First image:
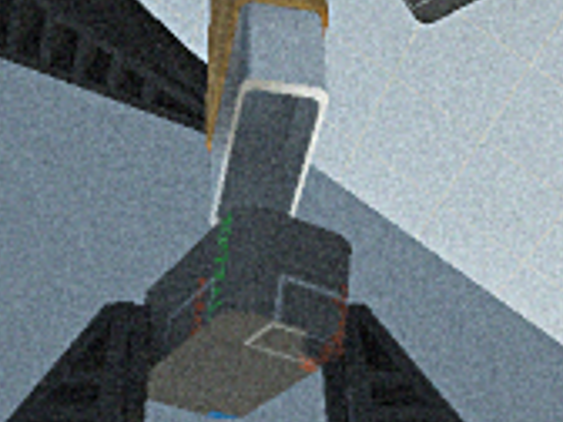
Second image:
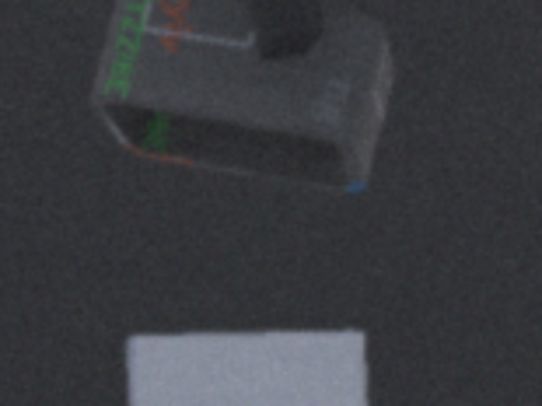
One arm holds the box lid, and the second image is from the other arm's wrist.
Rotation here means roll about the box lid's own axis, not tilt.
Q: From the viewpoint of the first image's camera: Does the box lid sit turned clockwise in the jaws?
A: Yes

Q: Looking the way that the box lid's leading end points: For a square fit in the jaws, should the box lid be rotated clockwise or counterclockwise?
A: Counterclockwise
